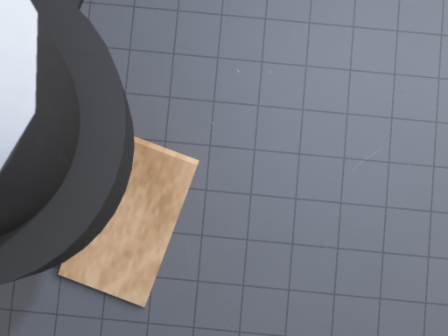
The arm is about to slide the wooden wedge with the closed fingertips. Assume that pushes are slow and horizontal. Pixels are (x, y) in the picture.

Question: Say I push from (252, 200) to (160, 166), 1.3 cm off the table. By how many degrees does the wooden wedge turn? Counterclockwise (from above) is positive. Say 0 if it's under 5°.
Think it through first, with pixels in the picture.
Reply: In the picture, it goes mostly left.
The center of mass is at (134, 199).
The push's line passes above the center of mass.
Pushing left, above the center of mass, turns it counterclockwise.
Answer: 17
